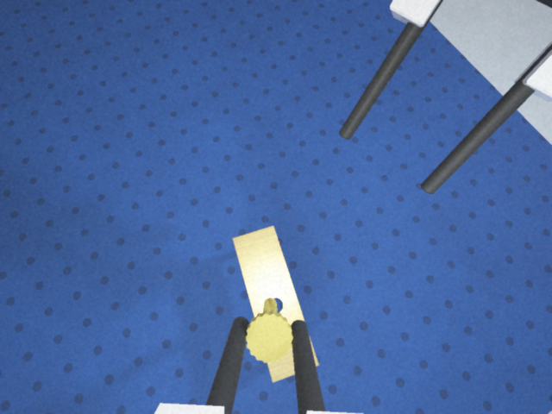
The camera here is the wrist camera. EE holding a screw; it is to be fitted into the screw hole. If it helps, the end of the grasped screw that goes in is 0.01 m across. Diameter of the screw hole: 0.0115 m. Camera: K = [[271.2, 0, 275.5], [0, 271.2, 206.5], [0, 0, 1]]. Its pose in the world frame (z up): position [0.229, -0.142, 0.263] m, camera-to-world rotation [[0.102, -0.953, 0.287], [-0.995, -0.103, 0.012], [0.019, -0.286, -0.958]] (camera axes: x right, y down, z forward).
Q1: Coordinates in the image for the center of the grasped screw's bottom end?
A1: (270, 304)
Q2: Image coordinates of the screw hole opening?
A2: (276, 305)
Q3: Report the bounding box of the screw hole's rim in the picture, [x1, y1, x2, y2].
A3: [268, 297, 283, 313]
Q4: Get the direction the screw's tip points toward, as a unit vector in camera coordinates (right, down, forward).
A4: [-0.01, 0.10, 1.00]
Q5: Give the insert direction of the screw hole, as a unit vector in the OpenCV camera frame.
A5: [-0.02, 0.29, 0.96]
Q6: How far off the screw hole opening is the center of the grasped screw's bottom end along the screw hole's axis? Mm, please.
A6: Hard to tell when looking along the axis: about 0 to 22 mm. A look from the side would help.
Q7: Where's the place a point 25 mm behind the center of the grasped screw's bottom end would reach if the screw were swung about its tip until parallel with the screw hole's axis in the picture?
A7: (270, 306)
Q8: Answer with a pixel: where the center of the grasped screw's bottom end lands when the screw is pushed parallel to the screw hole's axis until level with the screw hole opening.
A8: (270, 303)
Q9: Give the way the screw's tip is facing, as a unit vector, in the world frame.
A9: [0.19, 0.02, -0.98]
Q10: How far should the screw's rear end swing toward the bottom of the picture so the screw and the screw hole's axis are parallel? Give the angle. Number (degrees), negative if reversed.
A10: -11.1
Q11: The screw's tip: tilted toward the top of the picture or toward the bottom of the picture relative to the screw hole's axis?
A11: up
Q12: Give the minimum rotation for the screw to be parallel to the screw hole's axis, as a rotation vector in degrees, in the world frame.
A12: [-1, 11, 0]
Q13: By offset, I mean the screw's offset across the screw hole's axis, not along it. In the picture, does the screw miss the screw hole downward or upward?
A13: It misses upward in the picture.
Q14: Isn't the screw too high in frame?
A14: Yes
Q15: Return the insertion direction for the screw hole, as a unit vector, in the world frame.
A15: [0.00, 0.00, -1.00]
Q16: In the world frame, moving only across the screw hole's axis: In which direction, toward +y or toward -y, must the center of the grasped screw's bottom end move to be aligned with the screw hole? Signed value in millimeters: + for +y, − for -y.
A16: -5
